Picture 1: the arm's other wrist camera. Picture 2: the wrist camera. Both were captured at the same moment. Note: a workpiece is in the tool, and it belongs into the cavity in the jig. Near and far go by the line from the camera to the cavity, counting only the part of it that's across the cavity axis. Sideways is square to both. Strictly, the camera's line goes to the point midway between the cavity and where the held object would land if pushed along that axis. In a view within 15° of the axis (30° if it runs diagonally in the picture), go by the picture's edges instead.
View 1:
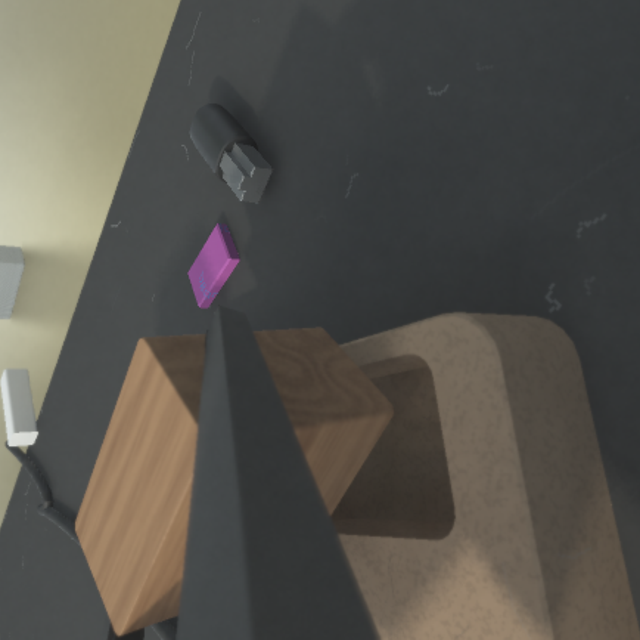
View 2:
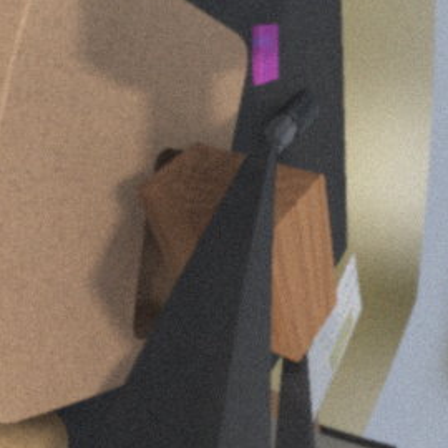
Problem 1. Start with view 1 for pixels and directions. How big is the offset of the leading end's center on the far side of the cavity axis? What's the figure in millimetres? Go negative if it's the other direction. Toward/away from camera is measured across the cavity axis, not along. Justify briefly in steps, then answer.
View 1: leading end at (305, 454), cavity at (337, 452)
View 2: leading end at (190, 231), cavity at (177, 245)
Let g be the gap along the axis, d the offset away from view 1's camera, and s the offset downward in view 1
s ≈ -0.1 mm
In view 1 it looks 6.6 mm out along the axis: 0.77 g + 0.63 d = 6.6
In view 2 it looks -5.2 mm across the axis (down is positive): -0.97 d + 0.24 s = -5.2
Solving: g = 4.2 mm, d = 5.3 mm
Final answer: 5.3
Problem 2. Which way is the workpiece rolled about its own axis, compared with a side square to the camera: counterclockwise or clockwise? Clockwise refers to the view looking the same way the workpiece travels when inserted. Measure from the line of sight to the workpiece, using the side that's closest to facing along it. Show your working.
Across its leading end, its midline runs from (274, 412) to (339, 501)
Square to the camera, that would run from (292, 396) to (318, 516)
So it's rolled about 36° counterclockwise
Final answer: counterclockwise
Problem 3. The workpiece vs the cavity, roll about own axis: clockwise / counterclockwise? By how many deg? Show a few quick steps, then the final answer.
Across its leading end, its midline runs from (274, 412) to (339, 501)
Matched to the cavity, that would run from (295, 395) to (316, 516)
So it's rolled about 39° counterclockwise
Final answer: 39° counterclockwise
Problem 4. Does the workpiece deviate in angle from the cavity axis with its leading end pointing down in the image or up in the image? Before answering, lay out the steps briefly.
Leading end at (305, 454)
30 mm back along its center line: (180, 480)
If it were straight, that would be at (173, 467)
The difference has a component of 13.5 px down in the image
At about 5.76 px/mm, that's 13.5 / 5.76 = 2.3 mm
Its rear end leans asin(2.3 / 30) = 4° that way, so its leading end points up in the image
Final answer: up
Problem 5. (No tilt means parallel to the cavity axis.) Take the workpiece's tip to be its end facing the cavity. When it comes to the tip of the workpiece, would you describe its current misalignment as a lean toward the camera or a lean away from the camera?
Away
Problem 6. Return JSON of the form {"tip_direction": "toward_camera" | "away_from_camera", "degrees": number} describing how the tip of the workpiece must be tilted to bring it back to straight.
{"tip_direction": "toward_camera", "degrees": 4}
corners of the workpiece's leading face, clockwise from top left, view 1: (319, 323), (397, 409), (291, 578), (236, 488)
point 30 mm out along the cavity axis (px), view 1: (207, 465)
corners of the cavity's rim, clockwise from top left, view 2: (158, 145), (221, 158), (195, 323), (131, 343)
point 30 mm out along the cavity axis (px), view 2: (264, 272)
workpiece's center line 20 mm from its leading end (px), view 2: (245, 253)
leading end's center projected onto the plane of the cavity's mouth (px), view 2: (179, 228)
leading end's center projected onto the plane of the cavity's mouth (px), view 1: (321, 453)
